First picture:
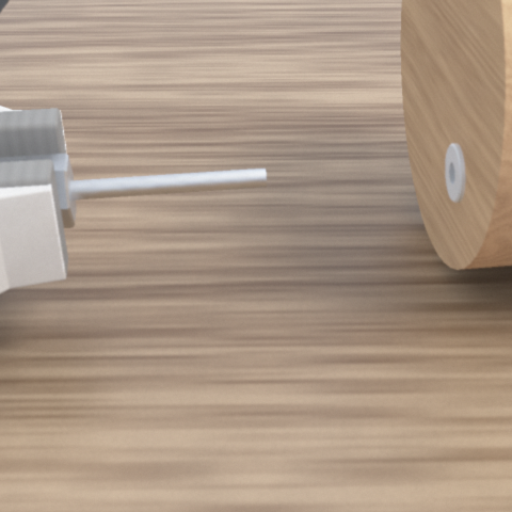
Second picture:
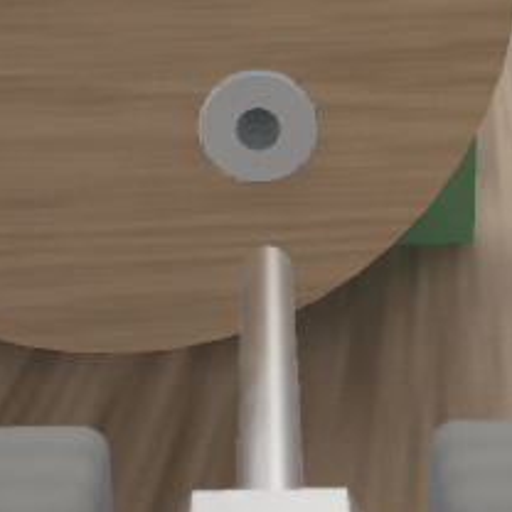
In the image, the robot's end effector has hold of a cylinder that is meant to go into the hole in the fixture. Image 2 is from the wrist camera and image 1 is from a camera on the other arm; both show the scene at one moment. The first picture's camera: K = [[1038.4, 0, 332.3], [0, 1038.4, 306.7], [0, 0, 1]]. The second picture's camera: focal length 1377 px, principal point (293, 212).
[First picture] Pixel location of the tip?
(265, 177)

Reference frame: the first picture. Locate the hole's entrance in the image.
(452, 173)

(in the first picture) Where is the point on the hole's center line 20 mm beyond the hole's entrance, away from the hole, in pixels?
(366, 179)

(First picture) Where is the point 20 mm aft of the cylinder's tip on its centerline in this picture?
(174, 183)

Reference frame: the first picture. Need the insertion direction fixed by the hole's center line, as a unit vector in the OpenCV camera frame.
[0.99, -0.08, 0.14]

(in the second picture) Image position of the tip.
(267, 269)

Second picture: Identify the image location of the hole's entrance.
(258, 129)

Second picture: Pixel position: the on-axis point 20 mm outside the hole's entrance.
(257, 195)

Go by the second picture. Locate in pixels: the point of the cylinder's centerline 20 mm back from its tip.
(268, 389)

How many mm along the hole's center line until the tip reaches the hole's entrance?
43.0 mm

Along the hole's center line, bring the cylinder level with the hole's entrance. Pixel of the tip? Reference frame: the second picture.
(265, 108)

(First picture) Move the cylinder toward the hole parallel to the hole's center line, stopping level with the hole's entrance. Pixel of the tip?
(453, 165)
